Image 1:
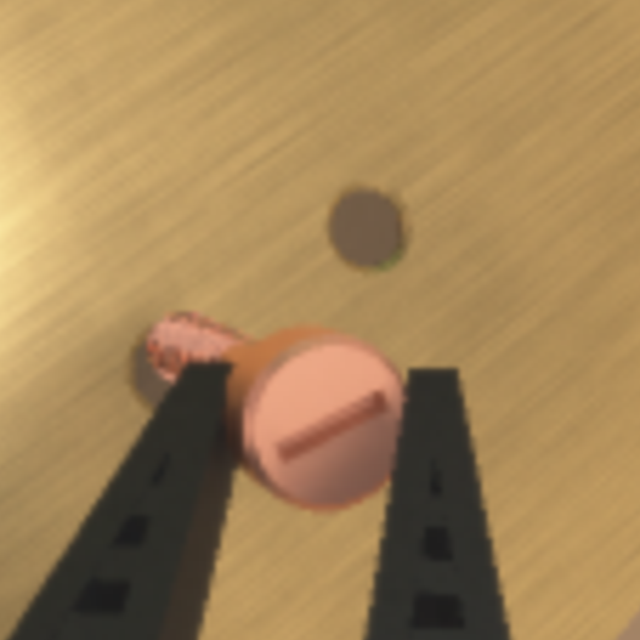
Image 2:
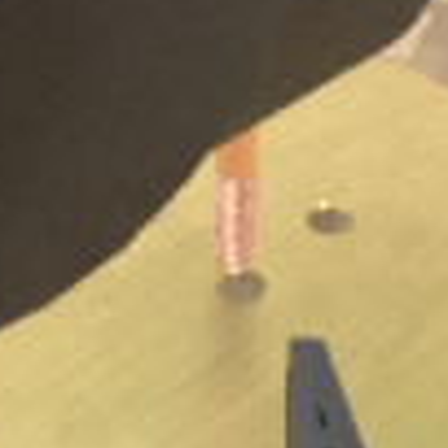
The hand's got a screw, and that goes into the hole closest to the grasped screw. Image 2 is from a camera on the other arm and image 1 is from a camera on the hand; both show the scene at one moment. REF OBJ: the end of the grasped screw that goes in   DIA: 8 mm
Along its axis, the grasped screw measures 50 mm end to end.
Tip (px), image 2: [234, 256]
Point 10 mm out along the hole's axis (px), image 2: [241, 247]

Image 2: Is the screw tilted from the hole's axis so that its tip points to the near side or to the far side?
Far side

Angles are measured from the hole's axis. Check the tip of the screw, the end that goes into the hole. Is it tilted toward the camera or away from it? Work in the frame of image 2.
Away from it

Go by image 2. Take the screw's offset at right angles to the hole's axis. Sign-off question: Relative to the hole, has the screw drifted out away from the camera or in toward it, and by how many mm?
Out away from the camera, 2.4 mm

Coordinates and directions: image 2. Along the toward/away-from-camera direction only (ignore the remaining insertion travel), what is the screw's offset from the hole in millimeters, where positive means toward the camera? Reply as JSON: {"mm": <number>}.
{"mm": -2.4}
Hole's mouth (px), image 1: [174, 370]
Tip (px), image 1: [182, 345]
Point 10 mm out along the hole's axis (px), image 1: [200, 370]
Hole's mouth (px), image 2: [240, 285]
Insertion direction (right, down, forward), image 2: [0.03, 0.67, 0.74]
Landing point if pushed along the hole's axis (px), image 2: [233, 276]
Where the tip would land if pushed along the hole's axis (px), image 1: [168, 345]
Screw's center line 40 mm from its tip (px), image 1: [296, 406]
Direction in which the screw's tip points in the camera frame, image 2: [0.04, 0.55, 0.83]
